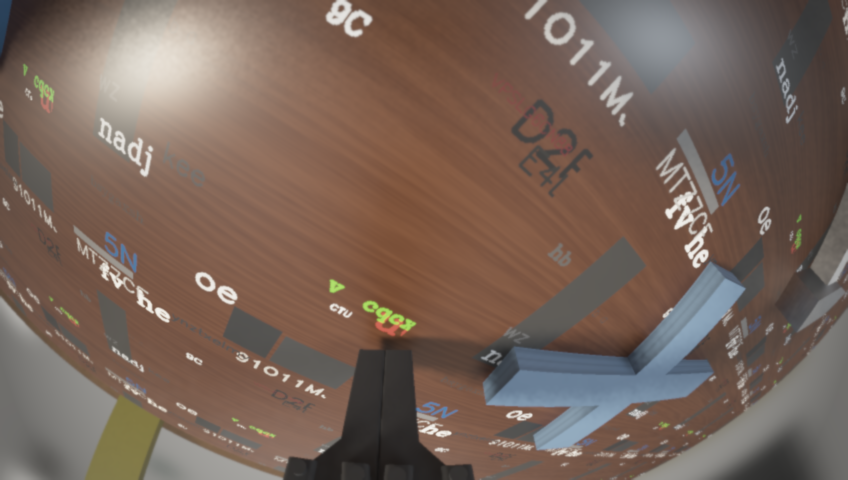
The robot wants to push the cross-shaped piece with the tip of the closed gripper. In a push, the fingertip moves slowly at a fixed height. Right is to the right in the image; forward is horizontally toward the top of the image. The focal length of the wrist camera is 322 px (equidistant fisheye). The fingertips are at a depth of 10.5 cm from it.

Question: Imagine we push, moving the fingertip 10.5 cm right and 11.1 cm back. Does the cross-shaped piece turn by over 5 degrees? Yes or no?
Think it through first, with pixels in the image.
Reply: The push goes from (387, 364) to (563, 442).
In the image, it goes mostly right.
The center of mass is at (629, 382).
The push's line passes below the center of mass.
Pushing right, below the center of mass, turns it counterclockwise.
Answer: Yes
